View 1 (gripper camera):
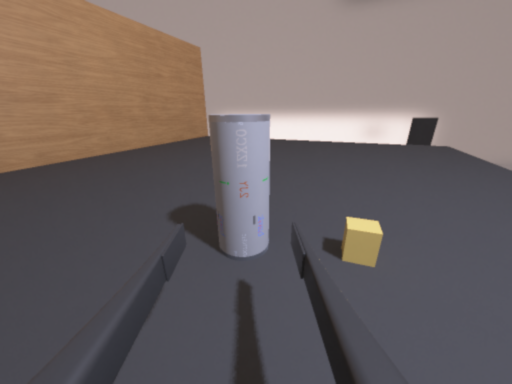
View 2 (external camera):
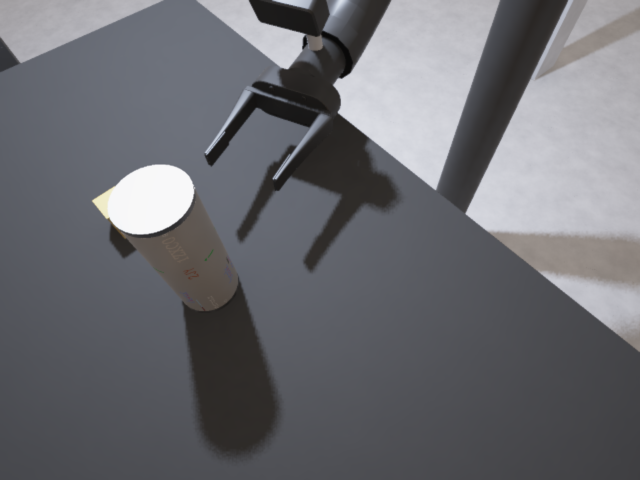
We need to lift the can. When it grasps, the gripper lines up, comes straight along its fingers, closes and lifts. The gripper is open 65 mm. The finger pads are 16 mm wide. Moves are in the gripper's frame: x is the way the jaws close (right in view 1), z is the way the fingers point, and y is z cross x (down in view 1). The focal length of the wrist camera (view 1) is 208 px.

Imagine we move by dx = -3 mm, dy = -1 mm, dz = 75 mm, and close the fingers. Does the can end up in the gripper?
Yes

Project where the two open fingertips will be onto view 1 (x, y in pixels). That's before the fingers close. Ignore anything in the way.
(205, 189) and (274, 188)

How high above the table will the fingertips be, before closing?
68 mm
